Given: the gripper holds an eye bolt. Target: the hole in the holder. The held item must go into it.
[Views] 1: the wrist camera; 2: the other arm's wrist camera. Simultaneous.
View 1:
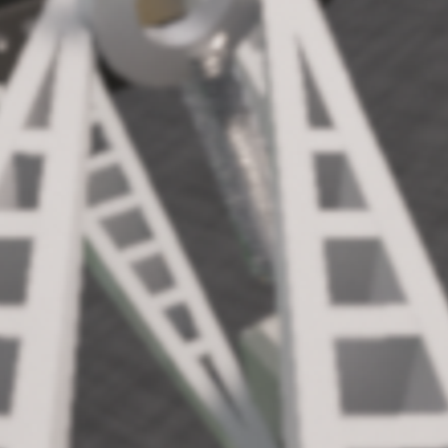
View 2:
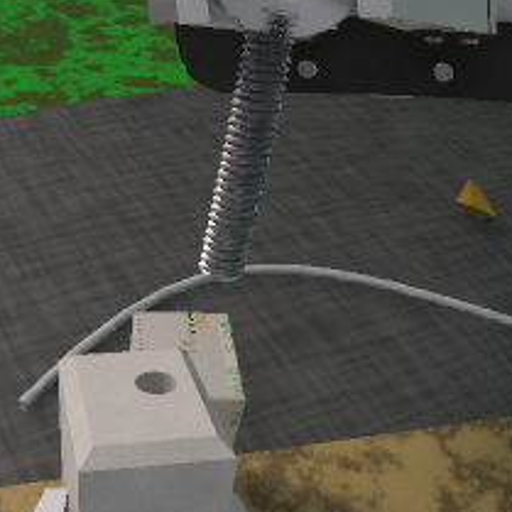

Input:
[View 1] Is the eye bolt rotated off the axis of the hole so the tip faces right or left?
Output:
right

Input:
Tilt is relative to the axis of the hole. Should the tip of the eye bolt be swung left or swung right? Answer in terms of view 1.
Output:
It should be swung left.

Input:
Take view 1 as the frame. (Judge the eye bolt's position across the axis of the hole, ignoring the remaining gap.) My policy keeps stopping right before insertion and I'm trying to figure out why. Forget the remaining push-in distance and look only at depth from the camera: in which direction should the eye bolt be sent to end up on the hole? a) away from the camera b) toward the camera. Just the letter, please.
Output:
b

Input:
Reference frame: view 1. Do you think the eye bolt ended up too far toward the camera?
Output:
No

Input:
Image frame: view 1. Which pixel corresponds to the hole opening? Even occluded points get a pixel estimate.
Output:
[362, 373]

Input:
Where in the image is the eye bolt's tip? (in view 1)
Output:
[275, 263]

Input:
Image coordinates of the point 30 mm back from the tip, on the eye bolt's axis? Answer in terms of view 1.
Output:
[207, 71]

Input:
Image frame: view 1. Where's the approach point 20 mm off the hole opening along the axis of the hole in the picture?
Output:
[356, 272]

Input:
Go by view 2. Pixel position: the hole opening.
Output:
[156, 382]

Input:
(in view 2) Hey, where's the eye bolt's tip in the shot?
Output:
[220, 271]

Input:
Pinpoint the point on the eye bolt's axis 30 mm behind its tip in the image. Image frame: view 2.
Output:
[268, 45]

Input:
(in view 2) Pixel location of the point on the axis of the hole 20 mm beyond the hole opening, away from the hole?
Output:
[161, 258]

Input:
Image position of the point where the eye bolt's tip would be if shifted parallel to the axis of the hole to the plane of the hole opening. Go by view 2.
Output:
[209, 404]

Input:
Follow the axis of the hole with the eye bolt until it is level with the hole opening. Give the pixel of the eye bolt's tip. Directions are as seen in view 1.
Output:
[290, 367]

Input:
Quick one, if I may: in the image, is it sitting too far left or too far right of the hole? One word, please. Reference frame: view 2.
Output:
right

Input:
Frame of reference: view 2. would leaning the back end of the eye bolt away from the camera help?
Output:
yes

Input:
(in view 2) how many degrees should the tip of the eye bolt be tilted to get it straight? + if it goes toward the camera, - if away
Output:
+3°
